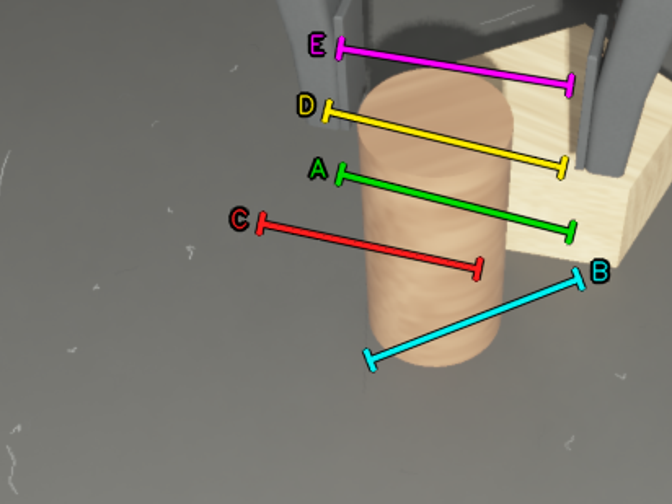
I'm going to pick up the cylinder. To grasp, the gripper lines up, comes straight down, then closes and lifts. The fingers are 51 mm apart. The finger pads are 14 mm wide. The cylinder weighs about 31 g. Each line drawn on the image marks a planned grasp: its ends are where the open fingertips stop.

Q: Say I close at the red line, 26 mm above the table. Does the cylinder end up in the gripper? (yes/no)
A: no
